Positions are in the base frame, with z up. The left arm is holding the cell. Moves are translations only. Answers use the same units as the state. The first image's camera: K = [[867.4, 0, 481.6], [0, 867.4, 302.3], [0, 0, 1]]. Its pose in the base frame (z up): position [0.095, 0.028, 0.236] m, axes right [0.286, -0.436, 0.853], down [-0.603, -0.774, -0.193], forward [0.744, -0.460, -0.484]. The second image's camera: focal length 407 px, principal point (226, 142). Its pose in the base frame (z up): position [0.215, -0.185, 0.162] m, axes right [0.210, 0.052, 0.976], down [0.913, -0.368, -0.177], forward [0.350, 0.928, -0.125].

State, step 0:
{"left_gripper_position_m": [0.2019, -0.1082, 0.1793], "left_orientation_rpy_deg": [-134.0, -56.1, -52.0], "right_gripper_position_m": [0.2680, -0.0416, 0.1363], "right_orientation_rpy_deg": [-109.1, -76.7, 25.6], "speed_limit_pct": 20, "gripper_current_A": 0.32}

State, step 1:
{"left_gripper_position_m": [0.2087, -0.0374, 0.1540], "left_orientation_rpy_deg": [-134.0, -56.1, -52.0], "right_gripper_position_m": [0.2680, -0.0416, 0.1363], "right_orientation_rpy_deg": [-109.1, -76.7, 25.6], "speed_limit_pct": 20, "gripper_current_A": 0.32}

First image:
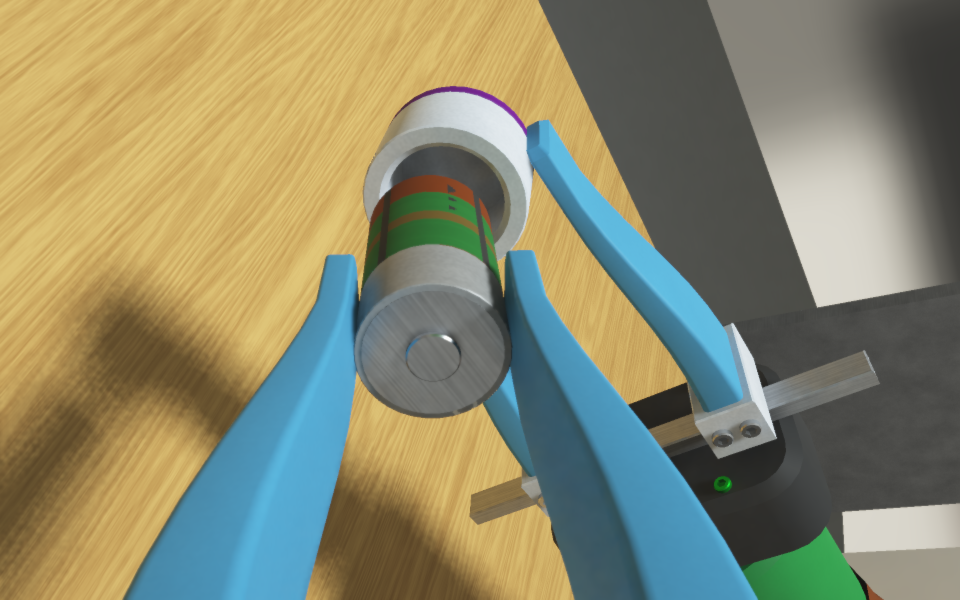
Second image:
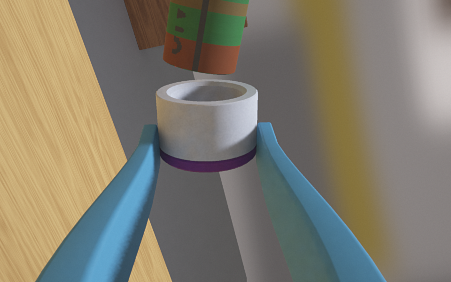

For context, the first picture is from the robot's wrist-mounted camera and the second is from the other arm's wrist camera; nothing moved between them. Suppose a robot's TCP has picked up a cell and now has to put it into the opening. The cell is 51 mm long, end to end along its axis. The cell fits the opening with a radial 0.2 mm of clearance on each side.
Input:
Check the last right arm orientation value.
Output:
[-109.1, -76.7, 25.6]
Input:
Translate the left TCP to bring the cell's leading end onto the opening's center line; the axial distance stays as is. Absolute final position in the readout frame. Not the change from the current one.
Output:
[0.2092, -0.0365, 0.1564]
